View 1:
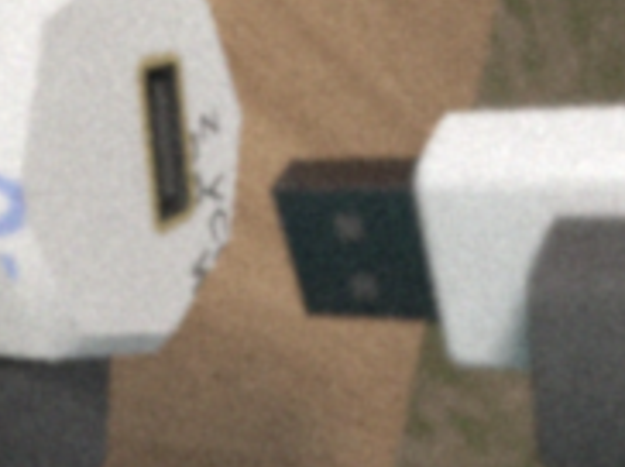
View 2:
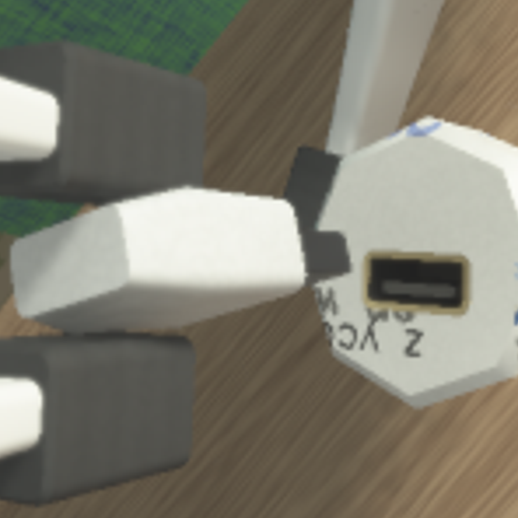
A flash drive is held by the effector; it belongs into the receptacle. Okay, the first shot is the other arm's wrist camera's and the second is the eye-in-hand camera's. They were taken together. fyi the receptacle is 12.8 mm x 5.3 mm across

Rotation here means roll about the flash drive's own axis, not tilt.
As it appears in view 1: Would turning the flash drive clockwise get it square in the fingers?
yes

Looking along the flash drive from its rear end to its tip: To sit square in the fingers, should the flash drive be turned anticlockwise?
no

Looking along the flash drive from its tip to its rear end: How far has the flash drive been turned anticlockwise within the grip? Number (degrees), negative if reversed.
-15

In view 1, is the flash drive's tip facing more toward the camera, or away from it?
away
